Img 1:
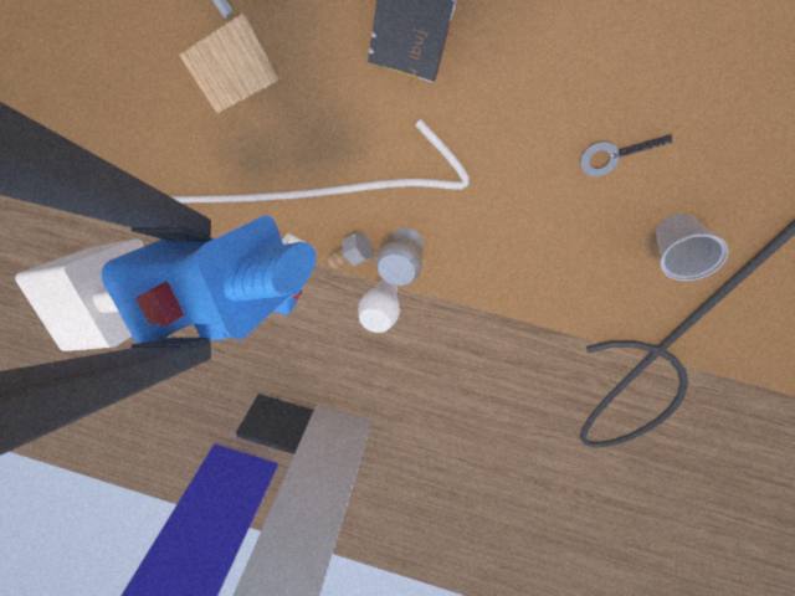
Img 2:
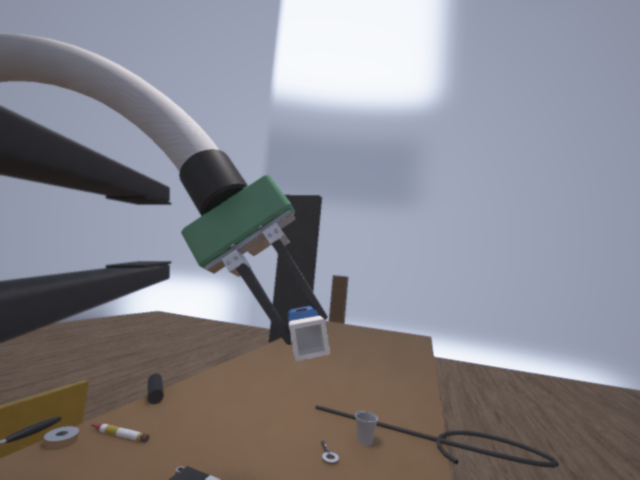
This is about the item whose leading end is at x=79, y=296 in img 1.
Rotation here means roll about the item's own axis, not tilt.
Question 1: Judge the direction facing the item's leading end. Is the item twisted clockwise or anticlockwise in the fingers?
clockwise
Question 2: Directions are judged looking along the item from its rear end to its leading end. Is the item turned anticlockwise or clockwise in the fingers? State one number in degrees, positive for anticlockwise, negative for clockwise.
25.9
